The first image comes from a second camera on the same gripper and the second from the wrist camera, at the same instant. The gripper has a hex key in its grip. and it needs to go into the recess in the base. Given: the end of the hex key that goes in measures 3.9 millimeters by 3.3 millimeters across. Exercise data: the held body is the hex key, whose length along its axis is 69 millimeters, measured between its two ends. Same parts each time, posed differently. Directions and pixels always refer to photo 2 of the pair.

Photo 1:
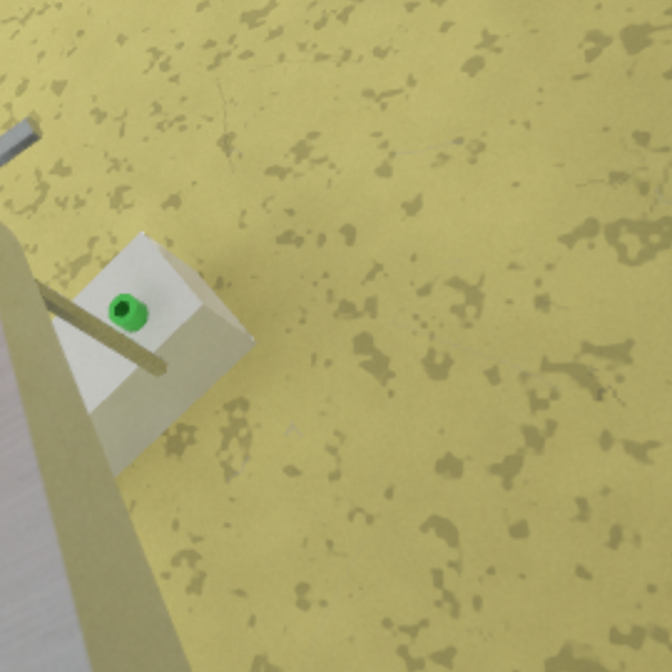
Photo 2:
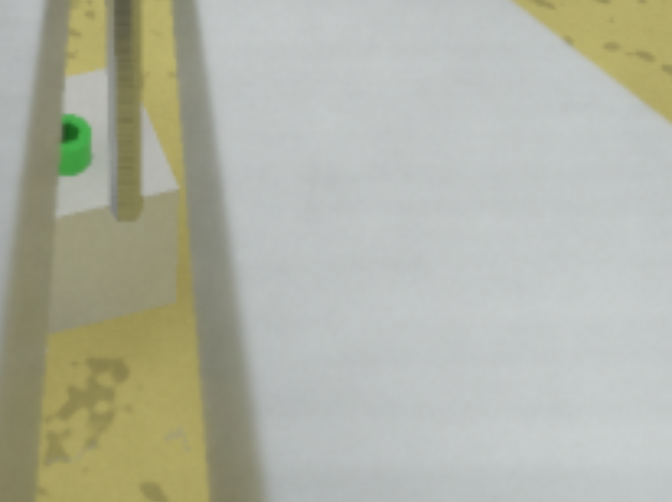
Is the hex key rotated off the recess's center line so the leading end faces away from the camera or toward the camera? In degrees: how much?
Toward, 1°
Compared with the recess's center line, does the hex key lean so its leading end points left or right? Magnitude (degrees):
Right, 1°
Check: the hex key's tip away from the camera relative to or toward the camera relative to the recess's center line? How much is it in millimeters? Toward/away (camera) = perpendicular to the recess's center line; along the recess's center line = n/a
Toward, 22.9 mm
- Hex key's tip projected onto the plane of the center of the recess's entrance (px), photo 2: (126, 270)

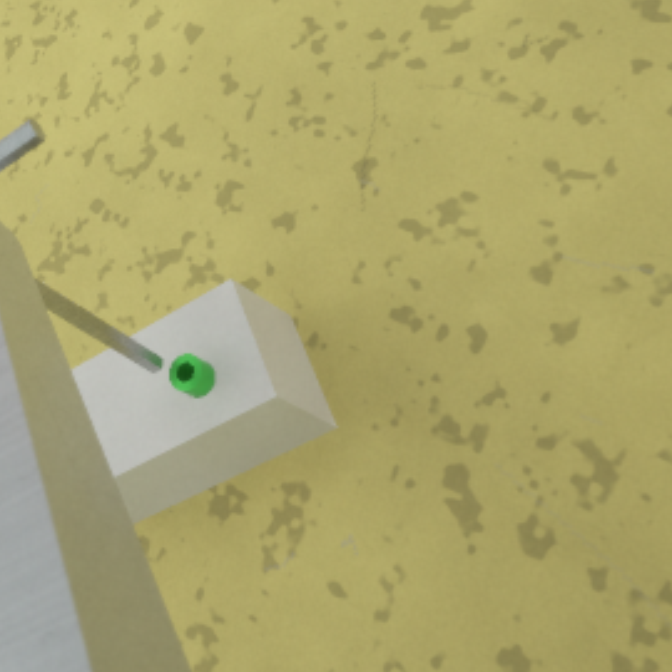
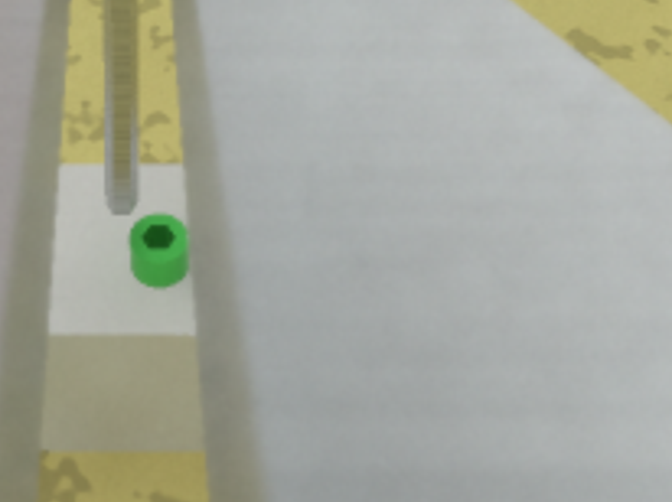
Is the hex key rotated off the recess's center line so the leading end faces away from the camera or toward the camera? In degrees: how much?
Toward, 2°
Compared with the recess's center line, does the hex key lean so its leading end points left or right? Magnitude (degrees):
Left, 3°
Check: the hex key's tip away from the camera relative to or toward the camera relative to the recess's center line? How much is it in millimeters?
Away, 3.7 mm
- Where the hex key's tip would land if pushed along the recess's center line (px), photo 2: (122, 214)
